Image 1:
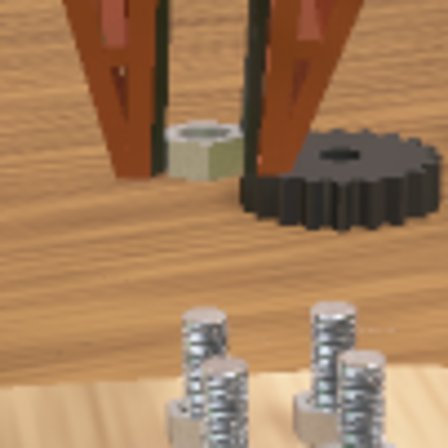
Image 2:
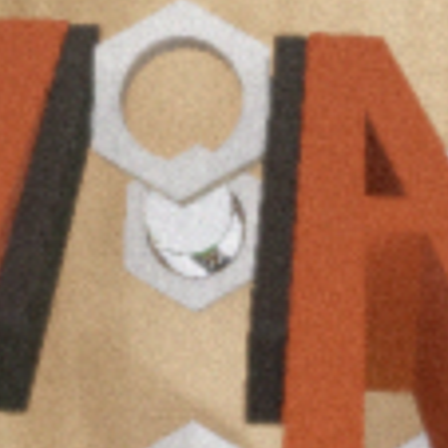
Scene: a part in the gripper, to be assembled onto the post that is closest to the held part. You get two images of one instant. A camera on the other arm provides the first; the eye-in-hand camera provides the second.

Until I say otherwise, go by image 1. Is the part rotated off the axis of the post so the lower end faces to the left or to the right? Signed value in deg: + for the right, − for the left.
0

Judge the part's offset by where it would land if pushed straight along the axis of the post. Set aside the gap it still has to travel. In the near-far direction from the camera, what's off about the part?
It's too far from the camera.

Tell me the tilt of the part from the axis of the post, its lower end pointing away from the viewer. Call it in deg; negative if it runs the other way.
0
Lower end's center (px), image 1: (203, 171)
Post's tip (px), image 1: (204, 314)
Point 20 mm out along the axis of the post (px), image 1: (203, 164)
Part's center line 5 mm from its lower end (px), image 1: (203, 133)
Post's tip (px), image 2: (188, 209)
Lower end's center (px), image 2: (185, 110)
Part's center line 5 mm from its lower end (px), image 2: (181, 98)
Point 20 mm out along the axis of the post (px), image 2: (173, 175)
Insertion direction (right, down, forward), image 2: [-0.01, 0.28, 0.96]
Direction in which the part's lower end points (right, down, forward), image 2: [-0.01, 0.28, 0.96]
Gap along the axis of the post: 18 mm
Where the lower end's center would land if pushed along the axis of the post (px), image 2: (197, 147)
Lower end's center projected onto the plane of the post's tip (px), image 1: (205, 304)
